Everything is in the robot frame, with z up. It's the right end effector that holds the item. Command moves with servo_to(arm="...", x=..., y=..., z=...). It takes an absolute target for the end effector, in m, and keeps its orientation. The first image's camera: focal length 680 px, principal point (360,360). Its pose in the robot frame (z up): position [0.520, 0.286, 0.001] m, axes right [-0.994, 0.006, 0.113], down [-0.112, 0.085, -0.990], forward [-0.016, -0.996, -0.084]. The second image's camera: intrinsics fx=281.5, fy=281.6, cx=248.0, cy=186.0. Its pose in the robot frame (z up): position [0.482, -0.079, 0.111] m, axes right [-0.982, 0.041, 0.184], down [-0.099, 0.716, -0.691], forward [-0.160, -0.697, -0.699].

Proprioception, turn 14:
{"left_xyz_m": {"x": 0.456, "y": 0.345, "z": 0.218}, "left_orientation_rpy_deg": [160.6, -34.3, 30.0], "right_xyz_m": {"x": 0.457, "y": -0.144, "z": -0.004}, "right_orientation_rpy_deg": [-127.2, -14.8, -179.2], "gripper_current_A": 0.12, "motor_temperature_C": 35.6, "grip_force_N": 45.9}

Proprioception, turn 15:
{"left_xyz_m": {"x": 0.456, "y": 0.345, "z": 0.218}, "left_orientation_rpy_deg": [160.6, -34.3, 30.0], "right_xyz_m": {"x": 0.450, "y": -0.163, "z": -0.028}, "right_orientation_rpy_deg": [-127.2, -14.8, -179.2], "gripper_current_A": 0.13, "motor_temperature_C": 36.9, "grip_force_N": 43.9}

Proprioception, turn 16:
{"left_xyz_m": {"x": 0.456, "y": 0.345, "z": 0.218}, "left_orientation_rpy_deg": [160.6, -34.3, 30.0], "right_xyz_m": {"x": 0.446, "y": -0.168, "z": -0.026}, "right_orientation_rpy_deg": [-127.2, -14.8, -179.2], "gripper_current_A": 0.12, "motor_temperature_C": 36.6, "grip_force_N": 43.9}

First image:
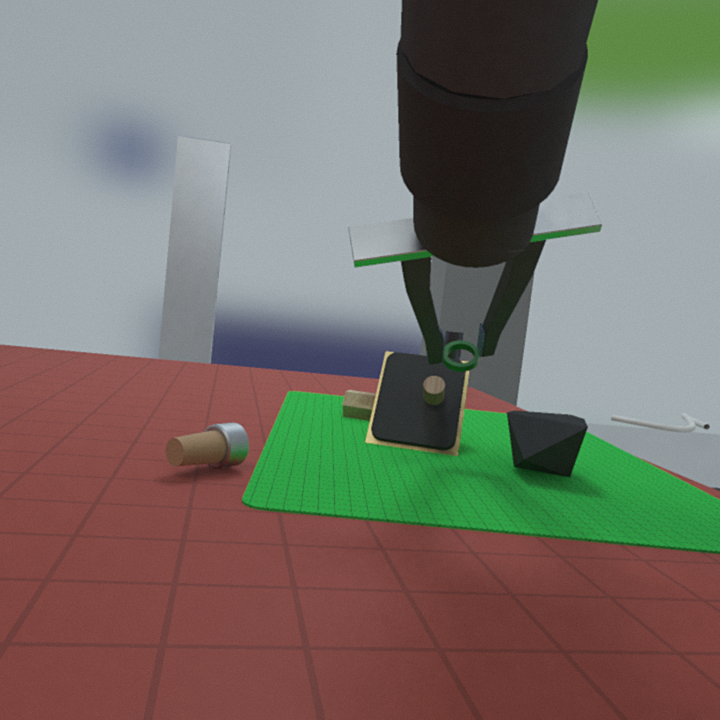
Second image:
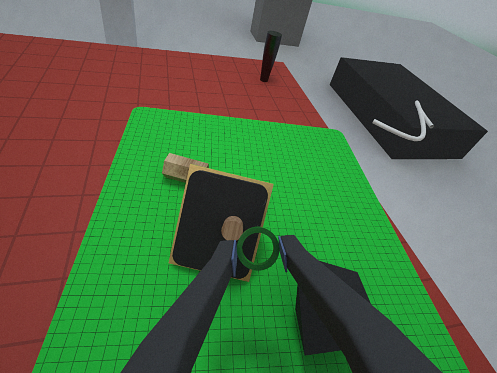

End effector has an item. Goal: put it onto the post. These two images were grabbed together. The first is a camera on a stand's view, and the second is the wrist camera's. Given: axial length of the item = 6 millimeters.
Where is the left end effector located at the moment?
{"x": 0.456, "y": 0.345, "z": 0.218}
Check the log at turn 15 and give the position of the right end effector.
{"x": 0.450, "y": -0.163, "z": -0.028}
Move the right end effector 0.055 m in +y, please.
servo_to(arm="right", x=0.446, y=-0.113, z=-0.026)
